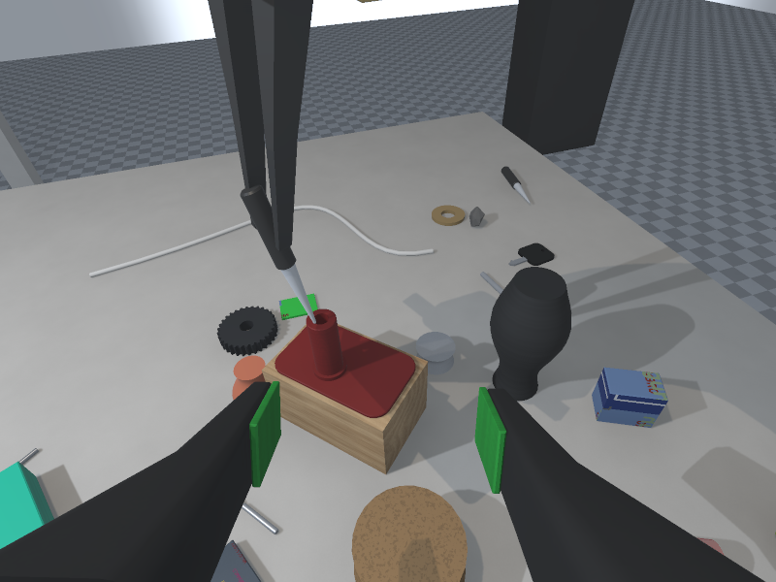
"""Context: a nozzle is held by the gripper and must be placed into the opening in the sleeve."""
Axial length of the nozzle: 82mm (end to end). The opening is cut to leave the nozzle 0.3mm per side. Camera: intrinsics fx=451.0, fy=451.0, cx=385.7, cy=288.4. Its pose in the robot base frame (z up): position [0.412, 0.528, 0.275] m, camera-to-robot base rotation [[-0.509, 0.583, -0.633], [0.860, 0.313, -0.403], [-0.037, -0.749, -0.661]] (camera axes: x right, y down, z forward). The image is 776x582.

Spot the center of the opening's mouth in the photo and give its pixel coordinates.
x=321, y=318
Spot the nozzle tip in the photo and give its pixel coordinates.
x=314, y=322
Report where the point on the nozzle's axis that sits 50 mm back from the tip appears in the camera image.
x=278, y=247
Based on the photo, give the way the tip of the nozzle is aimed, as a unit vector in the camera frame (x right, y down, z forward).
[0.28, 0.79, 0.55]
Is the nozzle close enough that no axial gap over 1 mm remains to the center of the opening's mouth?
Yes
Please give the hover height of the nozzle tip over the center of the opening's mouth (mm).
0 mm
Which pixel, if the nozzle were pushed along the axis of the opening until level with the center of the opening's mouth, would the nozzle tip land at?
x=315, y=323
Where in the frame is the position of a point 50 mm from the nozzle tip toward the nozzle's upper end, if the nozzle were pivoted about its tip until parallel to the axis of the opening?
x=300, y=250
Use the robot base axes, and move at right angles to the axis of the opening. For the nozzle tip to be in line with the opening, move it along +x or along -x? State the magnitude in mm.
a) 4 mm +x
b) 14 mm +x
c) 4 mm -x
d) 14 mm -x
c
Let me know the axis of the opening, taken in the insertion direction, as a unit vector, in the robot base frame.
[0.00, 0.00, -1.00]
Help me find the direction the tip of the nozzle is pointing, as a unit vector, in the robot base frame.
[-0.03, 0.26, -0.96]
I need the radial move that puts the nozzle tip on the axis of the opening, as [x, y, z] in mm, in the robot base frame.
[-4.2, 1.0, 0.0]
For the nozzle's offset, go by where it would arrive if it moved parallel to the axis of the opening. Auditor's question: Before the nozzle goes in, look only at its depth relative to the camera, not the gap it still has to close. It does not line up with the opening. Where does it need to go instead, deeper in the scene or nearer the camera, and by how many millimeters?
Deeper in the scene, 2 mm
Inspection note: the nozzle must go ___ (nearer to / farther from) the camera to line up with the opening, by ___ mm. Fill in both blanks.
Farther from, 2 mm
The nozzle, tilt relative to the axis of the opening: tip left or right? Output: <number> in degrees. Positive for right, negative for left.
12
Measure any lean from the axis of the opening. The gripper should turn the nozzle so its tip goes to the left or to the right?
So the tip goes to the left.
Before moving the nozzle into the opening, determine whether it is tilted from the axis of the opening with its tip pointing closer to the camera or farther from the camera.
Closer
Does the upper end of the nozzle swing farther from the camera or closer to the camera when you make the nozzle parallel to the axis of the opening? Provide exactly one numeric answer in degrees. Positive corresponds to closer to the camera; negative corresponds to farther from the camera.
10
